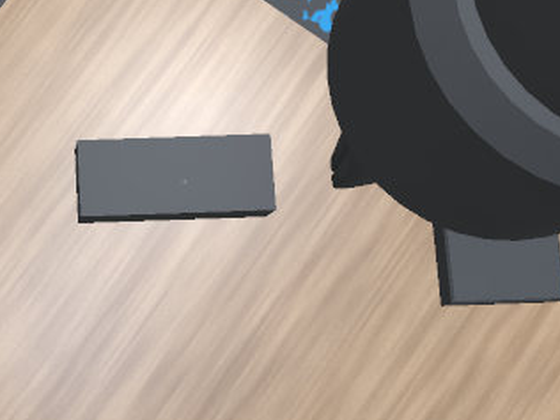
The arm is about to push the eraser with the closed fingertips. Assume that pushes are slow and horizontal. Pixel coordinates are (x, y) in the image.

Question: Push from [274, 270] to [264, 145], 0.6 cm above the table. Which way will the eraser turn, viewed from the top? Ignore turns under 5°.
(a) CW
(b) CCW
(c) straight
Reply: b
